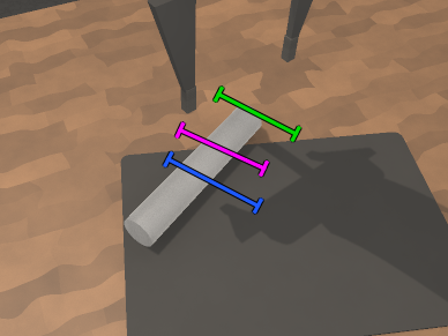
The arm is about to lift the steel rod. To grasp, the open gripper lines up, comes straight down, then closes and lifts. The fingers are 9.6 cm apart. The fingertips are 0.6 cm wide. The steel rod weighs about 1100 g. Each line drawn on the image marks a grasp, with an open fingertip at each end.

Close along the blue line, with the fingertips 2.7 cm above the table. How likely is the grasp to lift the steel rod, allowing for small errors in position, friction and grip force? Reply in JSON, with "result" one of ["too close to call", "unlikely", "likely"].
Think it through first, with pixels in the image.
Open fingertips: (168, 159) and (257, 205)
Way in: clear.
The fingers overlap it by 0.5 cm from their tips.
They only catch its edge, so the first finger pushes it aside.
Answer: {"result": "unlikely"}
